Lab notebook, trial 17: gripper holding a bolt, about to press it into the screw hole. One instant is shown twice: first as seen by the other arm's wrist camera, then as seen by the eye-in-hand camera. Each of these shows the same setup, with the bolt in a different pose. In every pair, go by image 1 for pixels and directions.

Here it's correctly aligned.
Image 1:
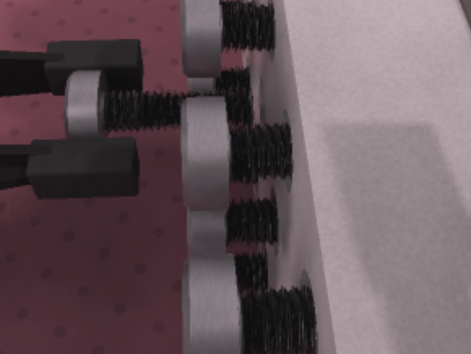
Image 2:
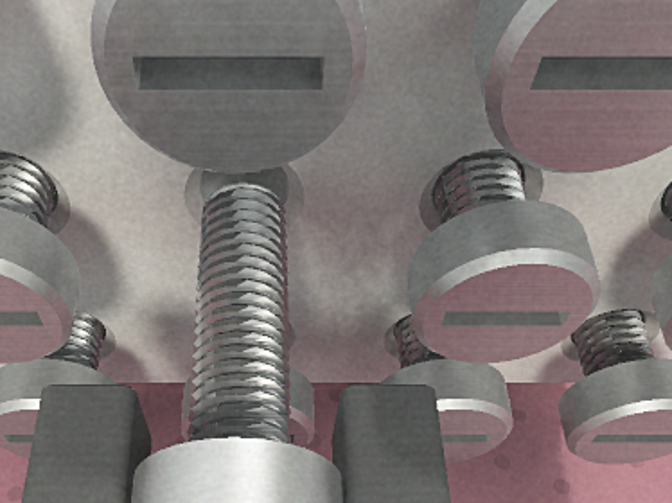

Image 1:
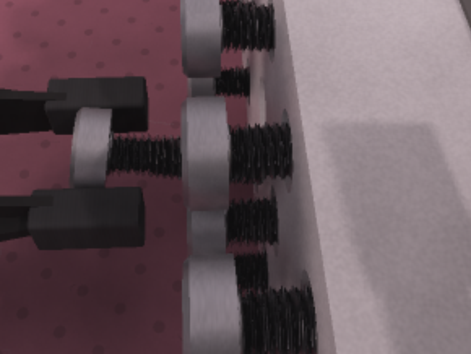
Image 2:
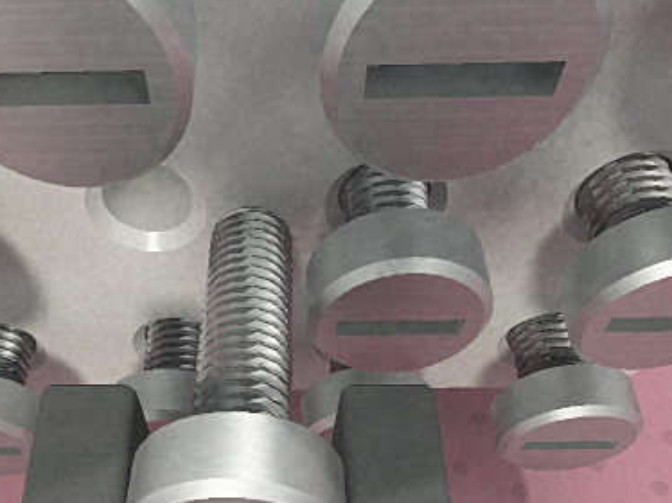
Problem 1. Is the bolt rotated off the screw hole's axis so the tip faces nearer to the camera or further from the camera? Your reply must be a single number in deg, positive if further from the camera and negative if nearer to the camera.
7.0
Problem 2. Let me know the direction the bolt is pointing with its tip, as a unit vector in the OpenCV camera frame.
[0.99, 0.09, 0.12]
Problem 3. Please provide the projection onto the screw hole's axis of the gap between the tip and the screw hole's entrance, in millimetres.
1.0 mm
